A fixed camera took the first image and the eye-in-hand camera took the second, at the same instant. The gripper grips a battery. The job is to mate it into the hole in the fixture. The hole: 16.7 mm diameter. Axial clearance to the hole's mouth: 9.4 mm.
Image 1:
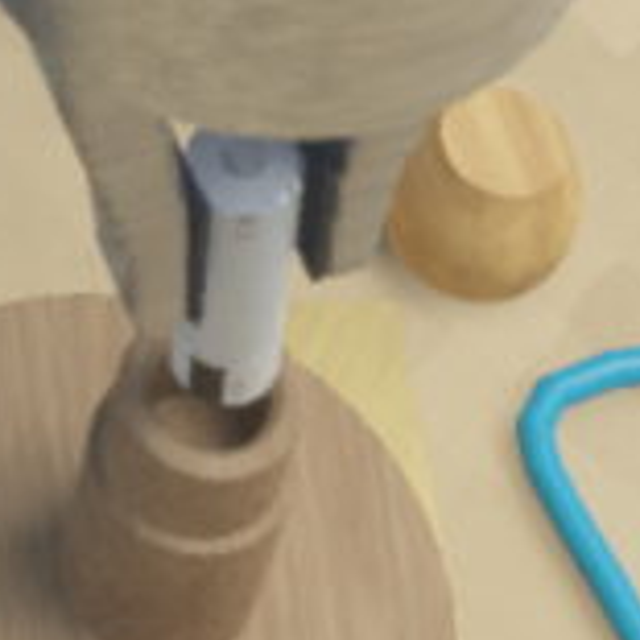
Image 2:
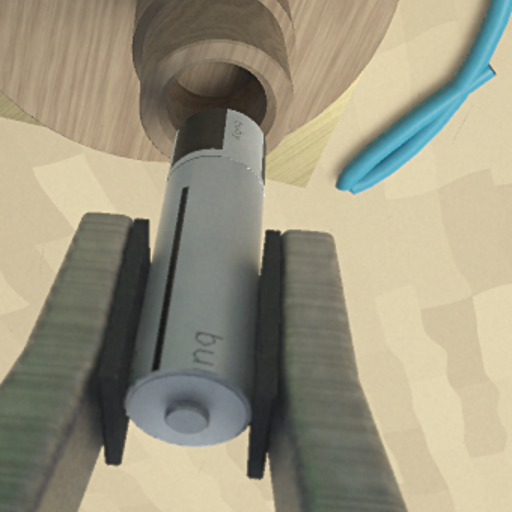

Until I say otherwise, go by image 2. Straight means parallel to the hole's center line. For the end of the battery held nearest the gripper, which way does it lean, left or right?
left
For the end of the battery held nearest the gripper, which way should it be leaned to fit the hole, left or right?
right
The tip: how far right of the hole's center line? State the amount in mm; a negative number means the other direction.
0.3
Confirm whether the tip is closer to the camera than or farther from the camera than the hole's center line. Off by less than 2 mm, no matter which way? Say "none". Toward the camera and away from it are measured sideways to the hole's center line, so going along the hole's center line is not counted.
none
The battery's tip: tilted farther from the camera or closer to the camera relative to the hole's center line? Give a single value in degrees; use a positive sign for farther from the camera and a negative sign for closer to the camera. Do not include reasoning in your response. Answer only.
1
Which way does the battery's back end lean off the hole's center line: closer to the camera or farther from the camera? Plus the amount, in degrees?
1° closer
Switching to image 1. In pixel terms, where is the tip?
x=224, y=356
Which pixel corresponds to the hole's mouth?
x=211, y=390
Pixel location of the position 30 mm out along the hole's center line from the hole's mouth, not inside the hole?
x=245, y=275
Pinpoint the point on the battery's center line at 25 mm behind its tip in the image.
x=233, y=263
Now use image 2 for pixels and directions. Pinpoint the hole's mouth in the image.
x=217, y=111
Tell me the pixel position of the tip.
x=220, y=146
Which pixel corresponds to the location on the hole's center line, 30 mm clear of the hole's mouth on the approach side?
x=223, y=234
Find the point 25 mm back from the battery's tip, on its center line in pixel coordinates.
x=207, y=256
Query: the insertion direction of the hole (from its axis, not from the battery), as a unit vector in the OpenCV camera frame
[-0.02, -0.68, 0.73]
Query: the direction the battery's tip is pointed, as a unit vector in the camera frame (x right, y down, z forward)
[0.08, -0.67, 0.74]
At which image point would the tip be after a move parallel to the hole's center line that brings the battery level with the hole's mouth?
x=218, y=111
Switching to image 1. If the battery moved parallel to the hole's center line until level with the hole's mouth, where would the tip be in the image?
x=214, y=390
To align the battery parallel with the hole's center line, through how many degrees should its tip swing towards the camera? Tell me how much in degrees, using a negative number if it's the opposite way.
3
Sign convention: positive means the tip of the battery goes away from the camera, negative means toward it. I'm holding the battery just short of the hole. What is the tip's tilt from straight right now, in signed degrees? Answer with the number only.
3
